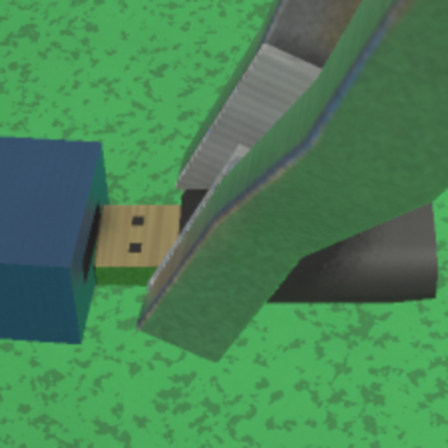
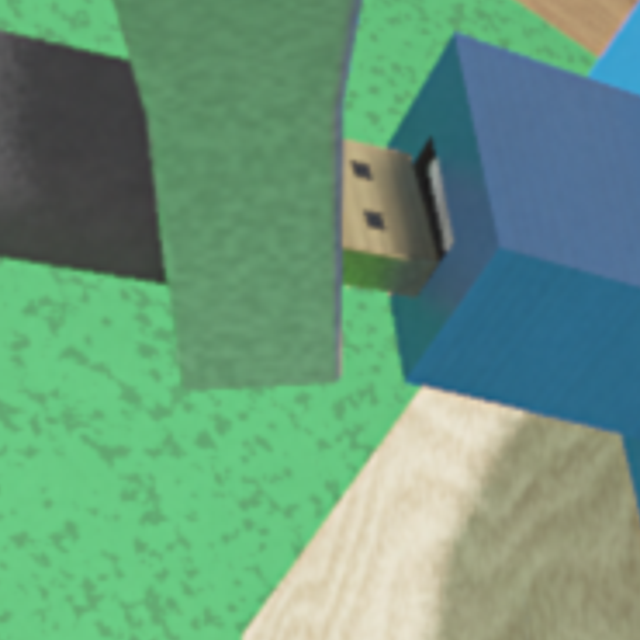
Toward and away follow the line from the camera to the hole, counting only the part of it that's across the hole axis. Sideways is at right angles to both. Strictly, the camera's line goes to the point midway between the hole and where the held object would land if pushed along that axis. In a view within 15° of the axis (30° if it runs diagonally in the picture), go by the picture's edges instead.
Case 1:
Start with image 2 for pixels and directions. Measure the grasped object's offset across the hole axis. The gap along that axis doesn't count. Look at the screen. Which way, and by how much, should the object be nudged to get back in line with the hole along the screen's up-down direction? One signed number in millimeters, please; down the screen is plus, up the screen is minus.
-1.6 mm
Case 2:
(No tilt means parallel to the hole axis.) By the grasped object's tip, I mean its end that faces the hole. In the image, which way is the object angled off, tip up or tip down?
Tip up
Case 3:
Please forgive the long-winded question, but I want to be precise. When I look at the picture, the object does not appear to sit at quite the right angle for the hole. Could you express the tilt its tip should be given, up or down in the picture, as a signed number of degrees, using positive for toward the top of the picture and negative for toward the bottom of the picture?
-4°
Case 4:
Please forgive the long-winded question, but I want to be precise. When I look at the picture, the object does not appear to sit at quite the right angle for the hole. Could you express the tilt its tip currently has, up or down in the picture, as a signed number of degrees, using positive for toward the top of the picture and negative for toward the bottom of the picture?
+4°
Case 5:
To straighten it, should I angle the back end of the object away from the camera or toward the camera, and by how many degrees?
Away from the camera, 4 degrees
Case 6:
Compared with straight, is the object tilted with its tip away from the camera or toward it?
It's tilted with its tip away from the camera.
